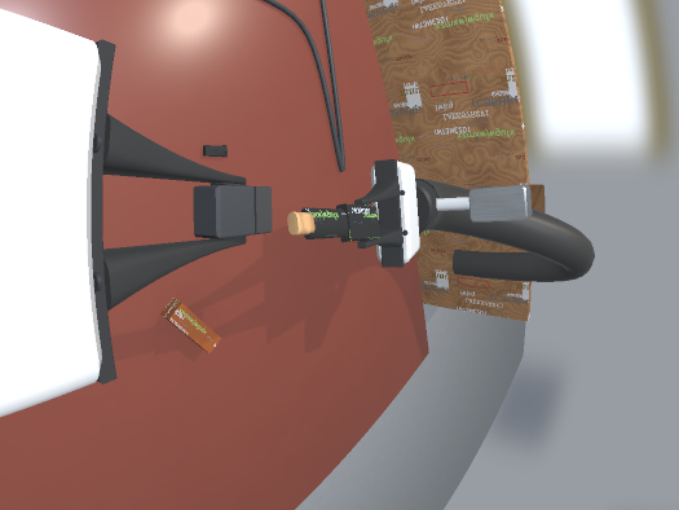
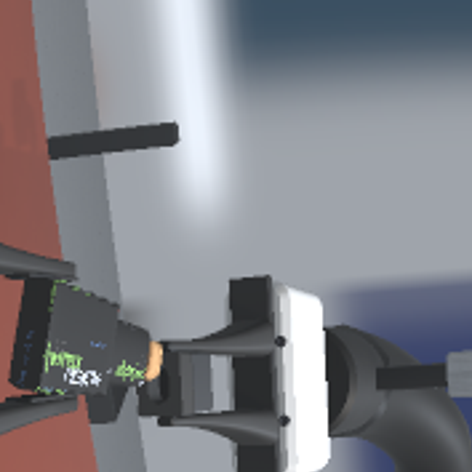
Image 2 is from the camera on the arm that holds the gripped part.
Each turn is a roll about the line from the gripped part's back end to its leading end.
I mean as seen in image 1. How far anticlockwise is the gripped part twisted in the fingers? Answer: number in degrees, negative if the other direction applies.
8

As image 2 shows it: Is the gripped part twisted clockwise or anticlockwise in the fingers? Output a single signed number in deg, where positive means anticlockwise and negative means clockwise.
-8

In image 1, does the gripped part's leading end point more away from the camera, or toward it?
Toward

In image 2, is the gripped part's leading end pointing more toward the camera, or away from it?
Away
